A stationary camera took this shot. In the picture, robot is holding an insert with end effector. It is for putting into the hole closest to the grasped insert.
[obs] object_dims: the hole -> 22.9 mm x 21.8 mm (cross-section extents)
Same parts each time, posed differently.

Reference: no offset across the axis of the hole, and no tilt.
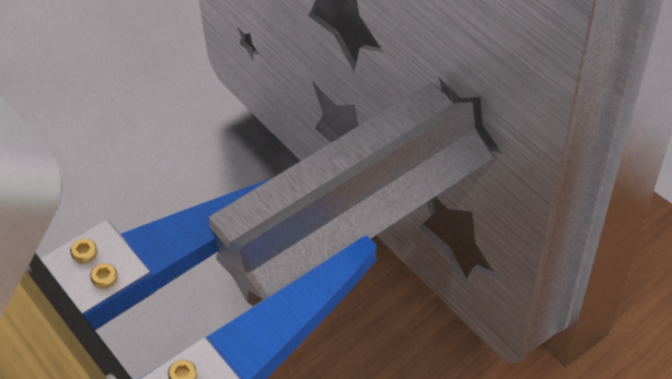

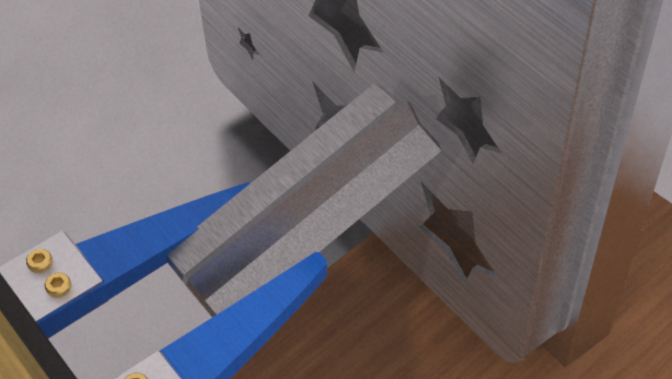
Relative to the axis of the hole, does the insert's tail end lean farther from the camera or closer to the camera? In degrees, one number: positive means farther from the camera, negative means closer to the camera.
12.0
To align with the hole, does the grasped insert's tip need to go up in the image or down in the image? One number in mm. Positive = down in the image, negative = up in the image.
7
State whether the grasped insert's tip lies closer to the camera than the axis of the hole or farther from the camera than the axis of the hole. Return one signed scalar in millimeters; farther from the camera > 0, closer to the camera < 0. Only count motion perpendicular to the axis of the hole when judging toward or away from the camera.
3
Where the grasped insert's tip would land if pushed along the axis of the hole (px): (443, 100)
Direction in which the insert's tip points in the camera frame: [0.77, -0.63, 0.14]

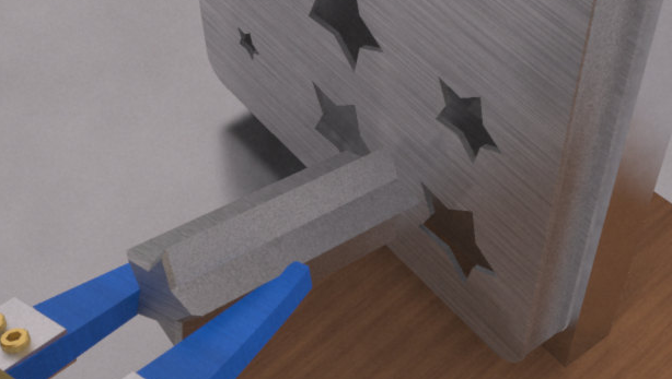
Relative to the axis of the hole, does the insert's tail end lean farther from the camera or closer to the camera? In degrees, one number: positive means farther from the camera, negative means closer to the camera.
-18.1
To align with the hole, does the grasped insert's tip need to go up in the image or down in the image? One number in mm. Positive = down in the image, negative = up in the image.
-2
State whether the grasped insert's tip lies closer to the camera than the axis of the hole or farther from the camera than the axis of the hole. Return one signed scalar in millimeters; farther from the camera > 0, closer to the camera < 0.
1
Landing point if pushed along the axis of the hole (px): (470, 132)
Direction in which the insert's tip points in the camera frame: [0.71, -0.34, 0.61]

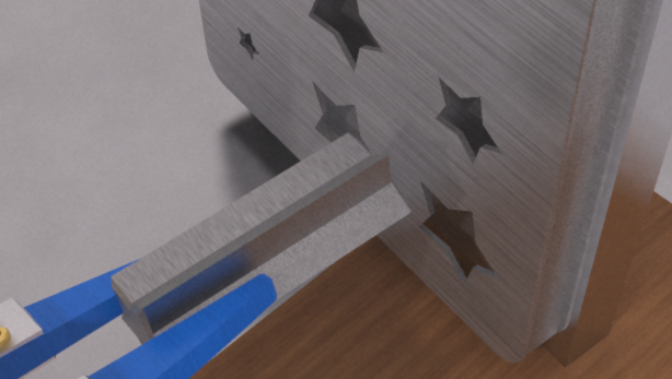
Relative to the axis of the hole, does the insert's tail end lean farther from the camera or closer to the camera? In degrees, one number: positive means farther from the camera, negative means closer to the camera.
-0.2
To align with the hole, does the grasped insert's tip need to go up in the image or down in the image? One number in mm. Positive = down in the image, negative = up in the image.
0
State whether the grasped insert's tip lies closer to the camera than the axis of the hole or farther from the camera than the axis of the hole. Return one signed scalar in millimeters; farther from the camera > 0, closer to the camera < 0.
0
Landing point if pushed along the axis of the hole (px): (465, 122)
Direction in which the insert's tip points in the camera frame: [0.80, -0.50, 0.34]

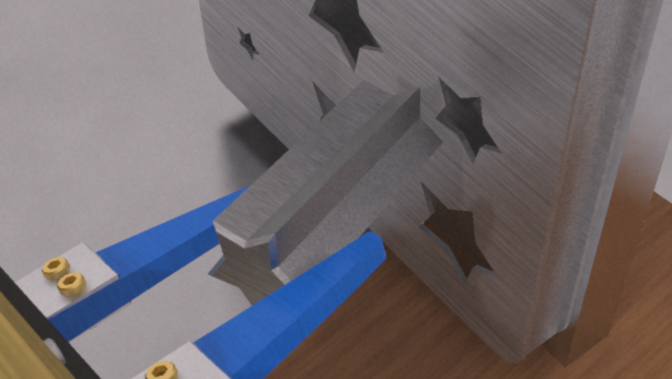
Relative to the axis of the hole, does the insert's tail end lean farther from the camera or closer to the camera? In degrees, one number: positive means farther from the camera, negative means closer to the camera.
-25.1
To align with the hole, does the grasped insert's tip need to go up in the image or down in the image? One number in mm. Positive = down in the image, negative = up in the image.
9
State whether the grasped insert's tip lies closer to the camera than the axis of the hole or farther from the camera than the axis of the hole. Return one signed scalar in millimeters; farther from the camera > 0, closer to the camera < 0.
3
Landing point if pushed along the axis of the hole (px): (440, 93)
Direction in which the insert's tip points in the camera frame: [0.50, -0.51, 0.70]

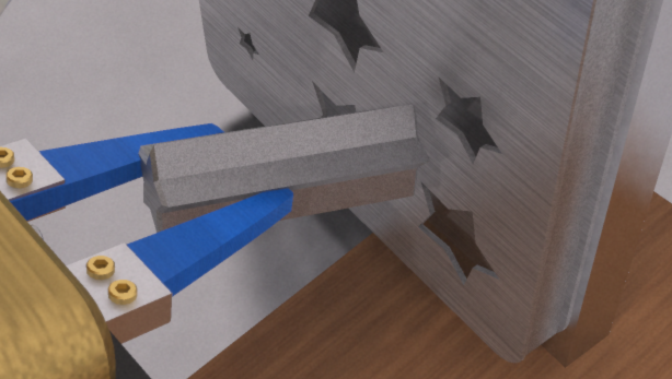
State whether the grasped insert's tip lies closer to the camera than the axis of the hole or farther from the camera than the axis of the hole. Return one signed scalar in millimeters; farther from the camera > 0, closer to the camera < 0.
13
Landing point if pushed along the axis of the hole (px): (437, 128)
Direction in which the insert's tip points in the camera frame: [0.93, -0.17, 0.33]

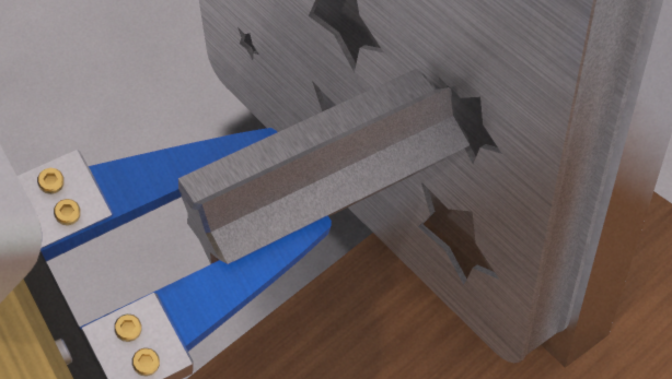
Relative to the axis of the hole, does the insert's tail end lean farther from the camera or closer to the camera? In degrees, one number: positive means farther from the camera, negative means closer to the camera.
4.5
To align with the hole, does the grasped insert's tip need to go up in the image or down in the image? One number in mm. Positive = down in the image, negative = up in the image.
4
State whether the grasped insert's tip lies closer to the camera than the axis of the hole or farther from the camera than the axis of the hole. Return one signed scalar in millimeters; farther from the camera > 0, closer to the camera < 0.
3
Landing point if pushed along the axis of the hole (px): (449, 108)
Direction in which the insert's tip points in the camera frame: [0.87, -0.42, 0.26]

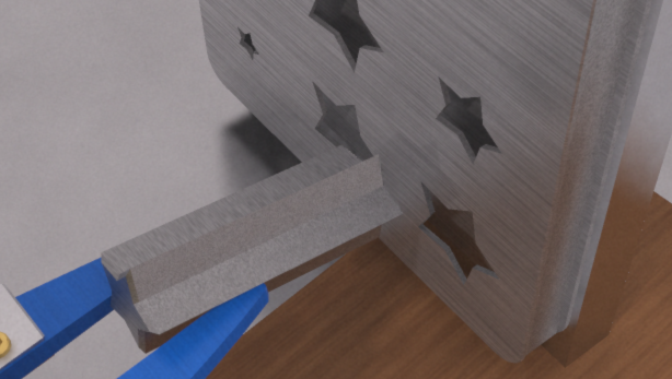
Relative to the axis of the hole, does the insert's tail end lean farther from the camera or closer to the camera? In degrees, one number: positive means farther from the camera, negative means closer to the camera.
-6.8
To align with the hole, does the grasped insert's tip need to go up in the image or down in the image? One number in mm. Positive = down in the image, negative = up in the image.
-1
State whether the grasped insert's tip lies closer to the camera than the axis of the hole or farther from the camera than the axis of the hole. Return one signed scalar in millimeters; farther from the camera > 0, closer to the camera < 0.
5
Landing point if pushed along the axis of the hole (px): (459, 132)
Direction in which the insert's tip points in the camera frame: [0.81, -0.38, 0.44]
